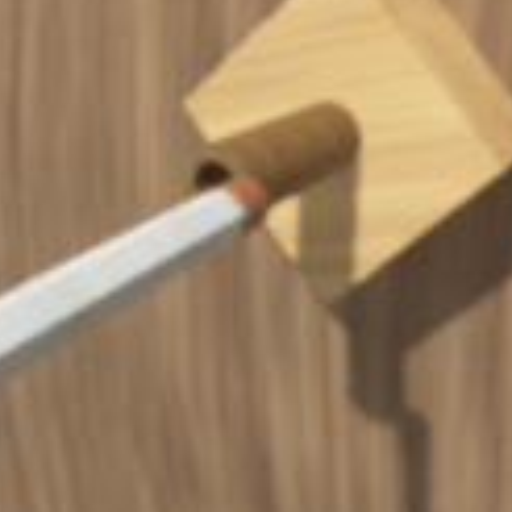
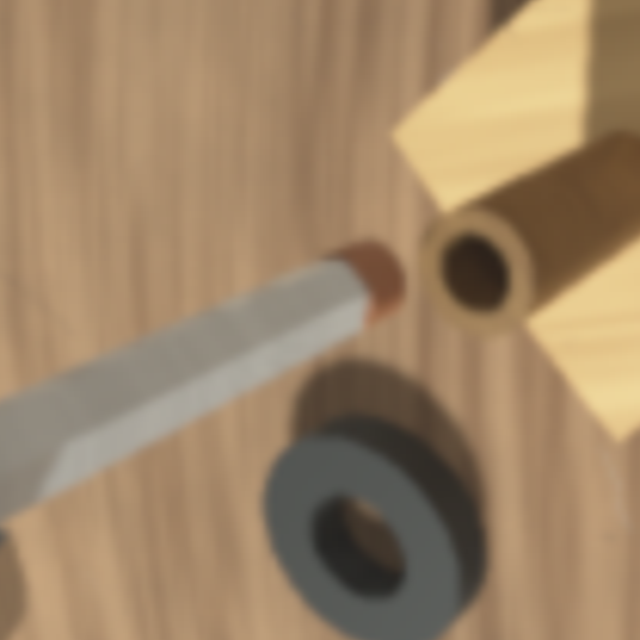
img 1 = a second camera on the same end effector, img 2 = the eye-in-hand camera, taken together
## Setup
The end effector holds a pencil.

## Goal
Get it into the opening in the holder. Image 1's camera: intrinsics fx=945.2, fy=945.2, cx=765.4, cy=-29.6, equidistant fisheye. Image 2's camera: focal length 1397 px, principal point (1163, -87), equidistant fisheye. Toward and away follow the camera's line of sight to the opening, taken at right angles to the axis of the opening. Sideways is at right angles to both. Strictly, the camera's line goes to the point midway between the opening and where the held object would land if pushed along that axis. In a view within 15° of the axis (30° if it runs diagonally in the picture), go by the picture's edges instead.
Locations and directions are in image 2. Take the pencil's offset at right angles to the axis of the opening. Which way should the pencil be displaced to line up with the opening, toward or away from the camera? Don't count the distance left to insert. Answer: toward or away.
toward
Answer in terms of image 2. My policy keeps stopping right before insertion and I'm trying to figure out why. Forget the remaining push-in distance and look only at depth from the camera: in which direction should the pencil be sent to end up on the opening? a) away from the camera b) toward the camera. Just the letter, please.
b
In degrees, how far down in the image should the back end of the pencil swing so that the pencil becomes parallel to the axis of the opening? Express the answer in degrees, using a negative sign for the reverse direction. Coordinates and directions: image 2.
1
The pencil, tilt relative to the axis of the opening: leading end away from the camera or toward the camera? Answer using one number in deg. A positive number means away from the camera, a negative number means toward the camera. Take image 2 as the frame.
0
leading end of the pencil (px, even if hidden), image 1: (250, 200)
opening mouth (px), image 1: (215, 188)
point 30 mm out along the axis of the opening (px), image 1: (110, 236)
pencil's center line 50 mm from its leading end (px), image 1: (56, 308)
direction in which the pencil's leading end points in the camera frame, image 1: [0.02, -0.06, 1.00]
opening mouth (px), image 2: (474, 273)
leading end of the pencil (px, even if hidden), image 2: (379, 275)
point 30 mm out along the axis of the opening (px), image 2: (330, 358)
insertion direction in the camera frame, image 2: [0.02, -0.04, 1.00]
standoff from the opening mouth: 4.6 mm
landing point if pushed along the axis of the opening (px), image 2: (400, 264)
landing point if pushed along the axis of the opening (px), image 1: (263, 193)
